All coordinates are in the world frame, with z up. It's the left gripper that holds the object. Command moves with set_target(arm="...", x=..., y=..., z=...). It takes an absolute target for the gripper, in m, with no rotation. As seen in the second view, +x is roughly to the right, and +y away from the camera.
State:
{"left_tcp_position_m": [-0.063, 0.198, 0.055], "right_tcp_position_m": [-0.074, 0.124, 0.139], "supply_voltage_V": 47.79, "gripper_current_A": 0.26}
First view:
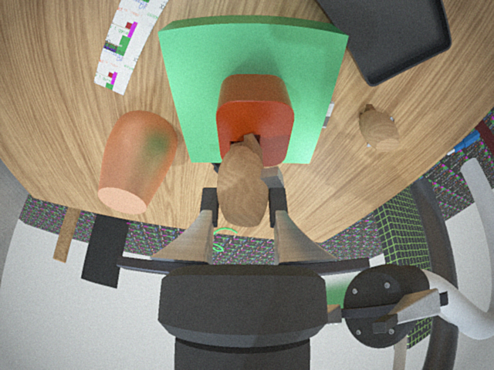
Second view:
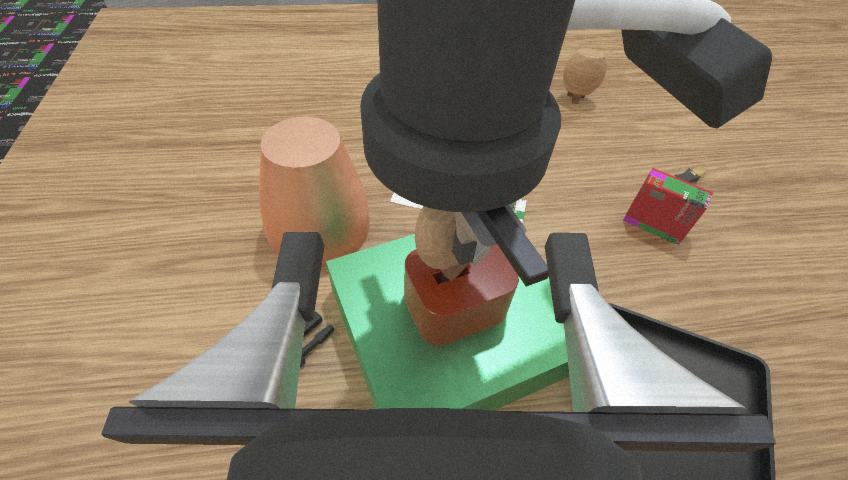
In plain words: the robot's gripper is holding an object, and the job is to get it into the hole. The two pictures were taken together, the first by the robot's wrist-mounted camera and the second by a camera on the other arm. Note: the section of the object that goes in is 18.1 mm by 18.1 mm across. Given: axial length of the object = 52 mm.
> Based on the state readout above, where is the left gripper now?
[-0.063, 0.198, 0.055]
